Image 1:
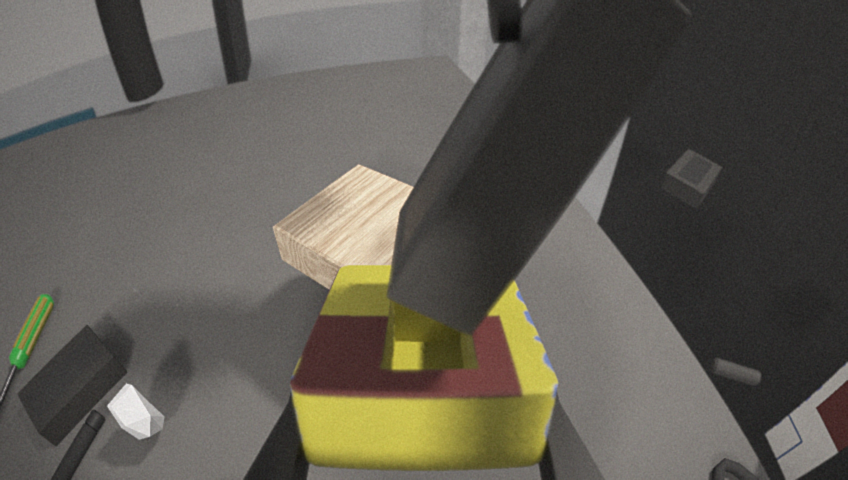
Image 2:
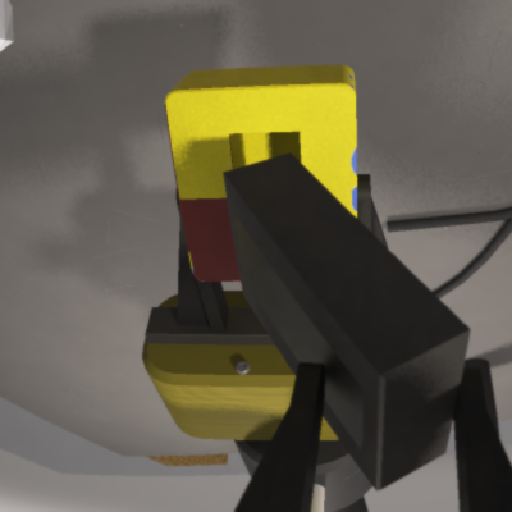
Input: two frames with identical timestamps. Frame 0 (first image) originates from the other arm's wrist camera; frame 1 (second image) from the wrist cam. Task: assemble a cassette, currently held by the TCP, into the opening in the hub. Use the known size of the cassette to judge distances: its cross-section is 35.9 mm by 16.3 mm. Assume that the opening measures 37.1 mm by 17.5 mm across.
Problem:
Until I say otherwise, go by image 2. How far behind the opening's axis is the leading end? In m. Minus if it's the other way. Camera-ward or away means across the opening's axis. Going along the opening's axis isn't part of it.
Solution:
0.0005

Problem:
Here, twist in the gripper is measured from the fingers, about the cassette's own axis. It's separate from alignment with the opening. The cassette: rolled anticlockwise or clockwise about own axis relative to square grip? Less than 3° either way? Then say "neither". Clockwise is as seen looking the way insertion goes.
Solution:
neither

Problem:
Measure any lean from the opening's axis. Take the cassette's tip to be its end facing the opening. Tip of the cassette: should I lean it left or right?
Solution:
Right.

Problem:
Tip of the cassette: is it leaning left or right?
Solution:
Left.

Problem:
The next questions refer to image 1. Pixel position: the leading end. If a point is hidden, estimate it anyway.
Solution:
x=428, y=266

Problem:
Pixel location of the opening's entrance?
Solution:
x=428, y=318

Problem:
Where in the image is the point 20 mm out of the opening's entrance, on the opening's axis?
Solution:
x=429, y=228

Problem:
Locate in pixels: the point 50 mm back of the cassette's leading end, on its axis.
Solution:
x=569, y=45

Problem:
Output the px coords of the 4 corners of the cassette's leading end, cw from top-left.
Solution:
x=400, y=215, x=455, y=243, x=466, y=334, x=388, y=298

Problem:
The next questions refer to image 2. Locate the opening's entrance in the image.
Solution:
x=269, y=200

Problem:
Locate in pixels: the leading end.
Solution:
x=263, y=226

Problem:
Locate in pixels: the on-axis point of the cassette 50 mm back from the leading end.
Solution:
x=377, y=370

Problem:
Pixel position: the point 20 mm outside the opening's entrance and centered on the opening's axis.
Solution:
x=260, y=241

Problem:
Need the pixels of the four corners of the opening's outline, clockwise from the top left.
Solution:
x=228, y=133, x=299, y=131, x=307, y=260, x=244, y=261

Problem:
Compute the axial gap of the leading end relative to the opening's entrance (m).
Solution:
0.0123 m

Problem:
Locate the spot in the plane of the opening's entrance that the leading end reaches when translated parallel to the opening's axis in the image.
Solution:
x=269, y=202

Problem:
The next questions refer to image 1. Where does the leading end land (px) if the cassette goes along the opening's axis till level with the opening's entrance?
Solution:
x=428, y=319

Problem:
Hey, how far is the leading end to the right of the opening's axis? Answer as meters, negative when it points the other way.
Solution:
-0.0001
